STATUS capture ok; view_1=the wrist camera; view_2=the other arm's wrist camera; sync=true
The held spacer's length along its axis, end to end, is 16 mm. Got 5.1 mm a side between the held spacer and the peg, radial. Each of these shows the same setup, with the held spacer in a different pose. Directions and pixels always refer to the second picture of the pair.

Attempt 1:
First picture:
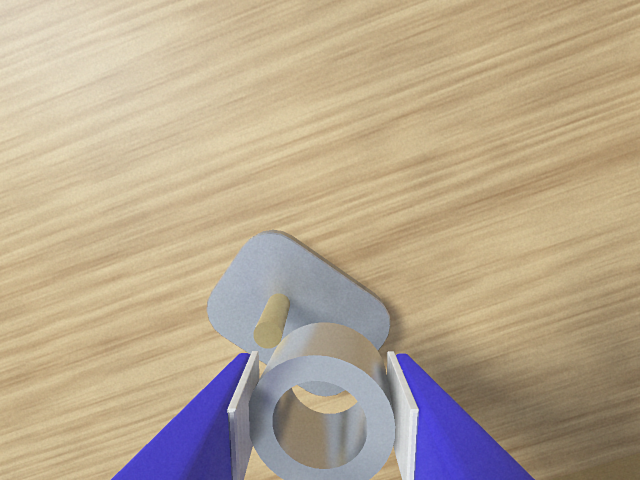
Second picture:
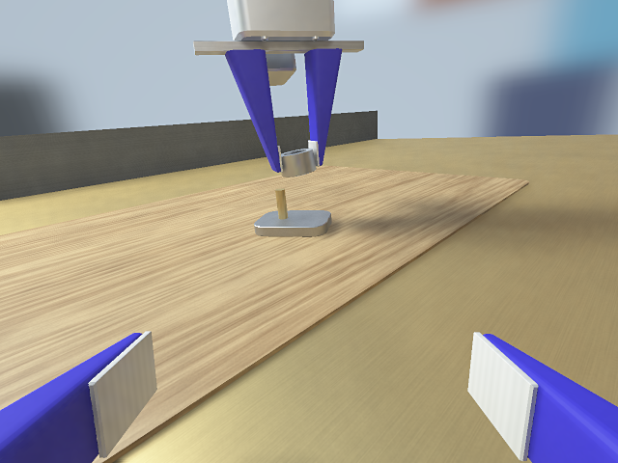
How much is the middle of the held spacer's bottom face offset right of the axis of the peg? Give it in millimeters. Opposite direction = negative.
+17

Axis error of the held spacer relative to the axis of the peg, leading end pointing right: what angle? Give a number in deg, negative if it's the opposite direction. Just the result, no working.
+7

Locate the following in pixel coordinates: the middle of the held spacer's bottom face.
(299, 172)

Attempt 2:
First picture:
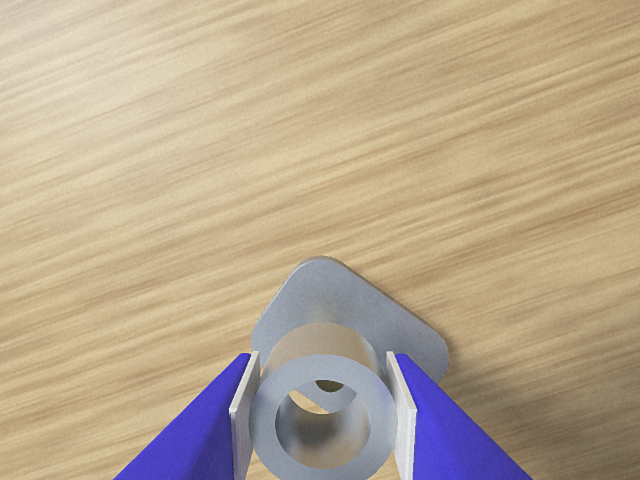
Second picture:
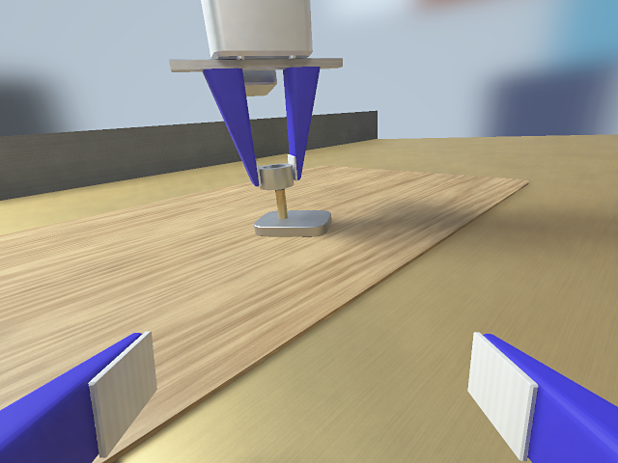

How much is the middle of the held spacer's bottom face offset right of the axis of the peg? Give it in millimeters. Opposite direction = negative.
-2

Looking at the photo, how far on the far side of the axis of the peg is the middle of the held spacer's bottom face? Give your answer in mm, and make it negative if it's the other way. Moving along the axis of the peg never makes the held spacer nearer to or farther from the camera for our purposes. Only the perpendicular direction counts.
+1

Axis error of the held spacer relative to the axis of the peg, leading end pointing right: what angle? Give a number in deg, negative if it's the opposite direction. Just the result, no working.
0

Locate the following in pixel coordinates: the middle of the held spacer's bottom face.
(276, 186)
